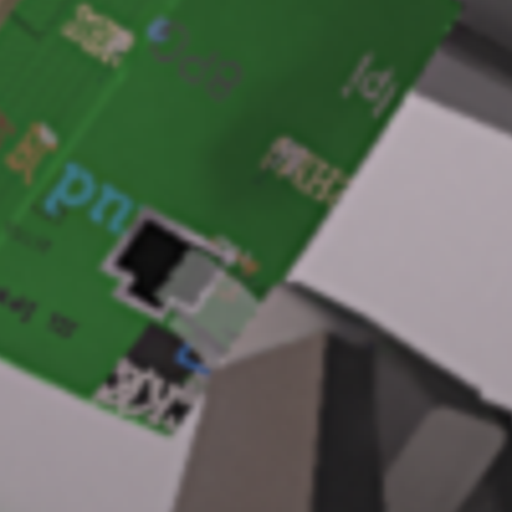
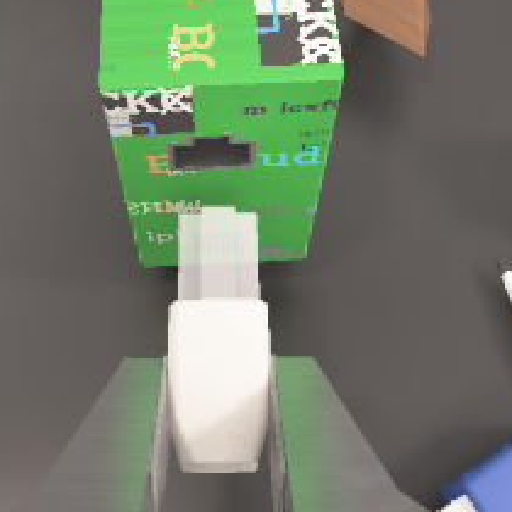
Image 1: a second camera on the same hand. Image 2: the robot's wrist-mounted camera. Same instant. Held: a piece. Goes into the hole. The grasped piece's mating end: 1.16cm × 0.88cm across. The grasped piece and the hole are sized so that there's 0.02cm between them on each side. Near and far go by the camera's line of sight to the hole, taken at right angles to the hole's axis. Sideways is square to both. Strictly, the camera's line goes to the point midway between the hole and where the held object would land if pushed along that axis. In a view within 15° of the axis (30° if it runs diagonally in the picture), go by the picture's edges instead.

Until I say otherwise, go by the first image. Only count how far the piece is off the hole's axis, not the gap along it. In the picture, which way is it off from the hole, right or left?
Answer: right
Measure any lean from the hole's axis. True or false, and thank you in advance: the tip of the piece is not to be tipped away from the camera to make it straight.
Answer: False
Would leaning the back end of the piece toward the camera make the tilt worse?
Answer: No
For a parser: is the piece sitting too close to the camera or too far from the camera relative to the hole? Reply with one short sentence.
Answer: It is too close to the camera.
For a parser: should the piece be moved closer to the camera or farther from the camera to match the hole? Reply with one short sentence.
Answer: It should be moved farther from the camera.
